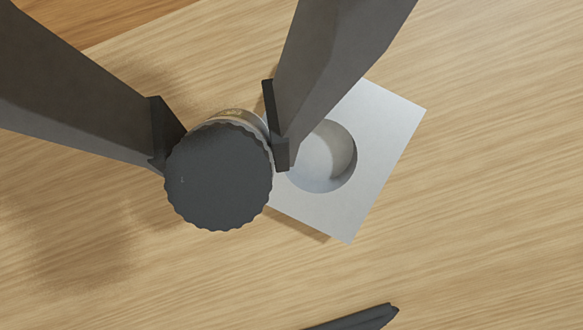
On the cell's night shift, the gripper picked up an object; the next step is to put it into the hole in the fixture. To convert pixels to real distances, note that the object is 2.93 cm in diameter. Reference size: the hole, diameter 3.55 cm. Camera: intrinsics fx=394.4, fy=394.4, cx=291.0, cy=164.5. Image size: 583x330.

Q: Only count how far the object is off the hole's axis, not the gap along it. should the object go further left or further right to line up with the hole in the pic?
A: further right

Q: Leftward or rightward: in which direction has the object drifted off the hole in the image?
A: Leftward

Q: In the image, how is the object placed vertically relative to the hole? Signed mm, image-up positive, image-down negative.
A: +8.5 mm

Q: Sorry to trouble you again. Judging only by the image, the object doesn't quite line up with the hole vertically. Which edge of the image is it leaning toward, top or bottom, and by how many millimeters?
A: Top, 8.5 mm

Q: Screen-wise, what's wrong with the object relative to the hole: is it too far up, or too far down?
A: It's too far up on the screen.

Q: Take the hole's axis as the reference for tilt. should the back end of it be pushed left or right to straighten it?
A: left
